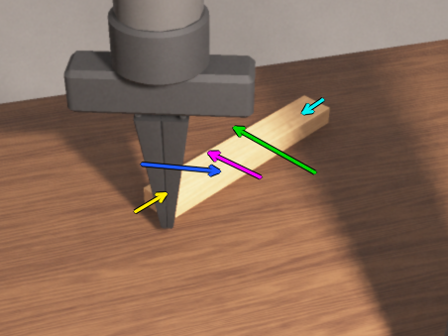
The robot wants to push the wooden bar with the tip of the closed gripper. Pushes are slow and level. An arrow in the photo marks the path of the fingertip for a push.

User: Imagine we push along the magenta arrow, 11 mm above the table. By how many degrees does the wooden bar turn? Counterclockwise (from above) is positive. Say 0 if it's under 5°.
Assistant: -21

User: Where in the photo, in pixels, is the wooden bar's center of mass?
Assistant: [242, 152]

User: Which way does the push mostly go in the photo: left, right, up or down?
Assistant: left

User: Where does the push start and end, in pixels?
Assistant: From [260, 177] to [209, 152]
